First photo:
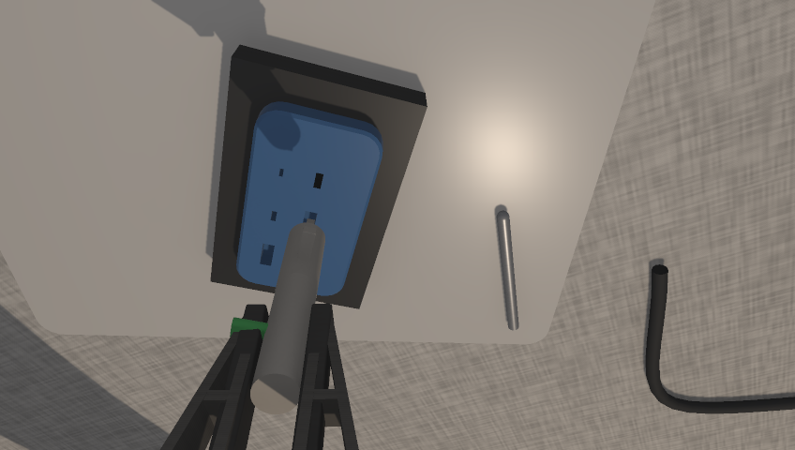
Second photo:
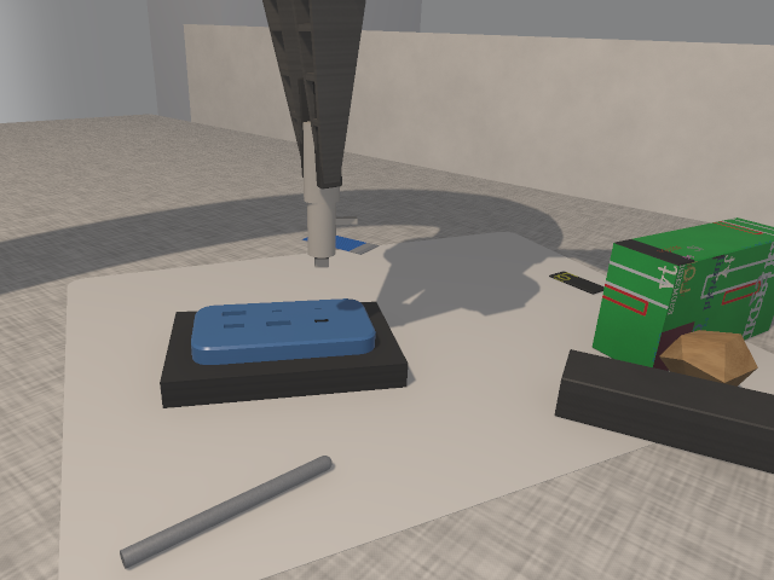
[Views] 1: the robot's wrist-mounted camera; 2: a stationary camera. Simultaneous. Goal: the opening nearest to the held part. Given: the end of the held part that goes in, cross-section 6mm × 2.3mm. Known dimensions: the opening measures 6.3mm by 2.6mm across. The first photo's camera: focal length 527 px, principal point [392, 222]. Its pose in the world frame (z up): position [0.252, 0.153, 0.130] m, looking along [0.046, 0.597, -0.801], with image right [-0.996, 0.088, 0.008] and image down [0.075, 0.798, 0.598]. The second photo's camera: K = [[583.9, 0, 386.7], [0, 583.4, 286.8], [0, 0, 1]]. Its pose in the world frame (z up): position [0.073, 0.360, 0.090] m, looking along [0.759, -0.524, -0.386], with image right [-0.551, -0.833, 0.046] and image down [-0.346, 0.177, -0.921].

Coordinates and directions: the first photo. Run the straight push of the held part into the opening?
Yes. It's lined up and straight, so push it straight in.
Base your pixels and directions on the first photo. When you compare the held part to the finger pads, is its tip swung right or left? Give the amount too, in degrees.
0°
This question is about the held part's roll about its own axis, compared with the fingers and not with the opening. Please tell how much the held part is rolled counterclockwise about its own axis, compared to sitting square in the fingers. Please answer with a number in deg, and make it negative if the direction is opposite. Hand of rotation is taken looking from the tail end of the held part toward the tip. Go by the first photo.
-15
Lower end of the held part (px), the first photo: [309, 226]
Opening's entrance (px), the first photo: [318, 180]
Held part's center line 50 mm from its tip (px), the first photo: [283, 354]
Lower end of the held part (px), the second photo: [321, 266]
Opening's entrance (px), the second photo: [321, 320]
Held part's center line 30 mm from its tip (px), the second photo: [321, 199]
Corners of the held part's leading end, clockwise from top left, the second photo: [314, 266], [328, 265], [328, 267], [315, 267]
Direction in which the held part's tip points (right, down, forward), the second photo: [-0.05, 0.92, 0.38]
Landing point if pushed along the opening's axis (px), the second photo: [321, 320]
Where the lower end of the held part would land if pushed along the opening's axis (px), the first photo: [318, 181]
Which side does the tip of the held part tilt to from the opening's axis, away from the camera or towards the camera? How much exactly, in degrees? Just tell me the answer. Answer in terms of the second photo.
0°
